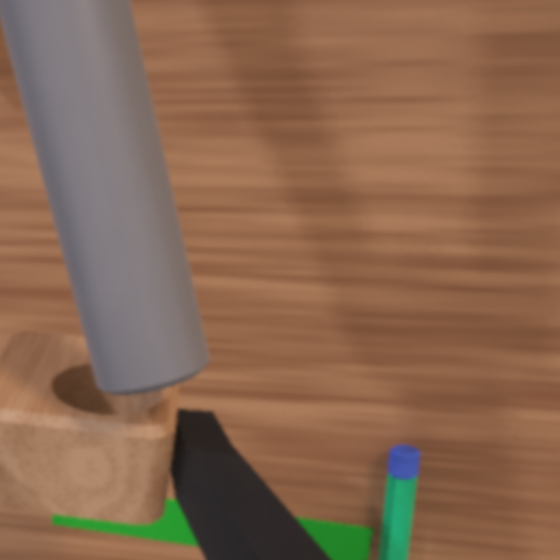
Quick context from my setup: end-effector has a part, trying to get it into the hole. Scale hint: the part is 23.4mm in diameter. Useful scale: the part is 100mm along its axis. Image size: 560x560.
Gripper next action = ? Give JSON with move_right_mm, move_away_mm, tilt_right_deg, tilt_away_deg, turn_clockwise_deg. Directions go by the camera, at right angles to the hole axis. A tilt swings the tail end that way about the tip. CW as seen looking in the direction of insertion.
{"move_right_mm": -10.1, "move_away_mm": 18.0, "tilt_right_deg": 19, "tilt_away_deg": -13, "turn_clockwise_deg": 0}
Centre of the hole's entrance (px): [106, 387]
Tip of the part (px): [154, 378]
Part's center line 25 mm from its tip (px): [124, 256]
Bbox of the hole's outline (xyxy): [51, 363, 161, 415]
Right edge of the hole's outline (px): [162, 392]
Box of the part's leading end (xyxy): [105, 362, 204, 395]
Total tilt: 22.9°
